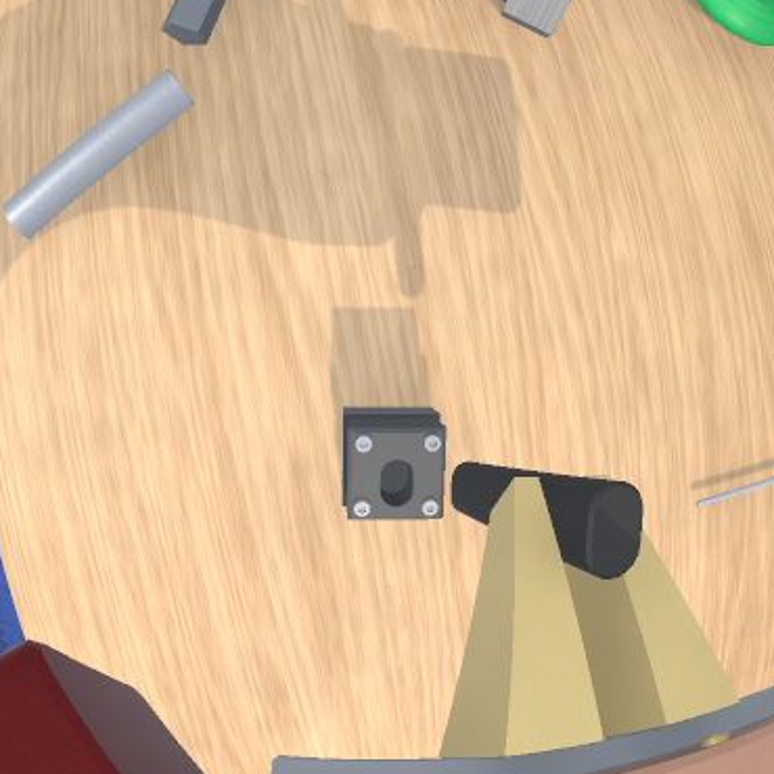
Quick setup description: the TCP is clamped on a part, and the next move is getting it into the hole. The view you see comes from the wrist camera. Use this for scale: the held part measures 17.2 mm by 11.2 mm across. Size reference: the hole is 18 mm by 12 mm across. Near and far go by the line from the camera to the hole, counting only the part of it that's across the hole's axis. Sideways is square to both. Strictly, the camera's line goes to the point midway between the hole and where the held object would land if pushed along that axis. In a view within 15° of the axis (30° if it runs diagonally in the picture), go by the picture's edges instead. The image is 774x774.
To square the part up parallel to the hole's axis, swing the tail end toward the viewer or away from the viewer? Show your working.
Tip at (467, 487)
50 mm back along its center line: (523, 504)
If it were straight, that would be at (510, 538)
The difference has a component of 20.0 px toward the viewer
At about 3.6 px/mm, that's 20.0 / 3.6 = 5.6 mm
Its tail end leans asin(5.6 / 50) = 6° that way, so its tip points away from the viewer
Answer: away
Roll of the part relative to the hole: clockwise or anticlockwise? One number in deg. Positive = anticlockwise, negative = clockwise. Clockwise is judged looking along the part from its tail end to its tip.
-3
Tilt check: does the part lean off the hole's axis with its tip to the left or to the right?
left
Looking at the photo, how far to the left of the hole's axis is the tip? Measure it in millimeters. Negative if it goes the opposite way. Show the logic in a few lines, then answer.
Tip at (467, 487), hole at (397, 483)
Gap along the axis ≈ 26.4 mm
Pushed straight in, it lands at (451, 469)
Its miss has a component of 54.2 px to the right
Scale that way ≈ 2.73 px/mm
Offset = 54.2 / 2.73 = 19.9 mm
Answer: -19.9
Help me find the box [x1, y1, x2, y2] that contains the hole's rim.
[380, 460, 413, 506]
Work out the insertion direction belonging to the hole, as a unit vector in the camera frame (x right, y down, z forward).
[0.05, 0.12, 0.99]
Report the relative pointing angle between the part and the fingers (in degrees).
58
